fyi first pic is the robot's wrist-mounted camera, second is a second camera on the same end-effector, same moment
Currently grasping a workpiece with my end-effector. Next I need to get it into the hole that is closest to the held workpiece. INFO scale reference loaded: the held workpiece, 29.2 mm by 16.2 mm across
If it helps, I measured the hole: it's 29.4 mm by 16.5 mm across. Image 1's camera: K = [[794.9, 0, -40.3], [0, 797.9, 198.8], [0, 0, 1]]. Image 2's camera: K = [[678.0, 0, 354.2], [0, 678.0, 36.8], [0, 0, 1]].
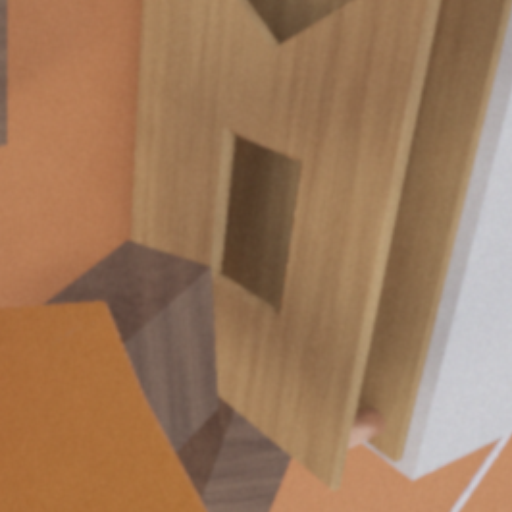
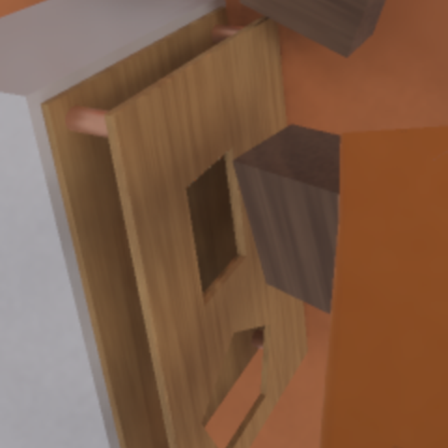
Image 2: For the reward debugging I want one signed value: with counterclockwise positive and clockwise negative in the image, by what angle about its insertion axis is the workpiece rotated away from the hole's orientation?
3°
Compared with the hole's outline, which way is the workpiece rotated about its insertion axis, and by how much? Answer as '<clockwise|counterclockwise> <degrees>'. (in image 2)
counterclockwise 3
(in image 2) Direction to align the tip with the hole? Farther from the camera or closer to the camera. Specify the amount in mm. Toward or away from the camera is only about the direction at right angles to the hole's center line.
11.0 mm farther
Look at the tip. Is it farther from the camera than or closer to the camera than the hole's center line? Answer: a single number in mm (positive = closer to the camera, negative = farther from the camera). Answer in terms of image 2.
11.0
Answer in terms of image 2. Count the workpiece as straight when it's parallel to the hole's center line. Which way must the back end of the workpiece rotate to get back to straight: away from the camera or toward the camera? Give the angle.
Away from the camera, 19°
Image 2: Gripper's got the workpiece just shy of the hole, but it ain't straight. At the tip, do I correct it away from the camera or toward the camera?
Toward
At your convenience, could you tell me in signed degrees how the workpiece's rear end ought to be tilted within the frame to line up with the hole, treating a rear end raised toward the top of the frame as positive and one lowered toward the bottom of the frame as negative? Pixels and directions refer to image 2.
+6°
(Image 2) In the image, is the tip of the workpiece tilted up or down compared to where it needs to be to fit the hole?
up
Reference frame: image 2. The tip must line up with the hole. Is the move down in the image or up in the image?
down
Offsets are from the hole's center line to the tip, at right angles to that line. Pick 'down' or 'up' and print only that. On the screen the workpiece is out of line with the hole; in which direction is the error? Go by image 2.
up
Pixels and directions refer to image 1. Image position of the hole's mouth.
[251, 224]
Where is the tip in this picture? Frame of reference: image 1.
[173, 323]
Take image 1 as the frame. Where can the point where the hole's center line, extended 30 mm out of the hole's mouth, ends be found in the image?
[110, 265]
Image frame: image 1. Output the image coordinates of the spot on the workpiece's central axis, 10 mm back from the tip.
[138, 355]
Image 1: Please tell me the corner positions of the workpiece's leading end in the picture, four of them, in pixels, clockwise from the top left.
[127, 239], [211, 266], [218, 407], [141, 371]
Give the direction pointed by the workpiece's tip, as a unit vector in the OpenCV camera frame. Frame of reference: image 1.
[0.72, -0.44, 0.54]
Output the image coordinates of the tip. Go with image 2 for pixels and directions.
[278, 203]
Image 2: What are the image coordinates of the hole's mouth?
[218, 225]
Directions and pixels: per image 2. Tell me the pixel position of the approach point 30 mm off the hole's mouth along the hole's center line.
[337, 252]
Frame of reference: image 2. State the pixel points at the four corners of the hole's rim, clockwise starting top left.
[189, 189], [231, 152], [244, 255], [206, 300]
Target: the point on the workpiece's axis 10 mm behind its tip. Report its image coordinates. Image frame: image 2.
[312, 215]
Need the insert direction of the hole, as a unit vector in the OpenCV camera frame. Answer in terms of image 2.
[-0.92, -0.09, 0.38]
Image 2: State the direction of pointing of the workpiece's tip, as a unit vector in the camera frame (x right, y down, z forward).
[-0.74, -0.07, 0.67]
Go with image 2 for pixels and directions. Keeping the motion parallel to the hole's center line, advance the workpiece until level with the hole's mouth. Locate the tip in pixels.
[202, 187]
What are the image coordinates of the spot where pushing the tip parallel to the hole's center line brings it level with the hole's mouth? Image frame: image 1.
[259, 295]
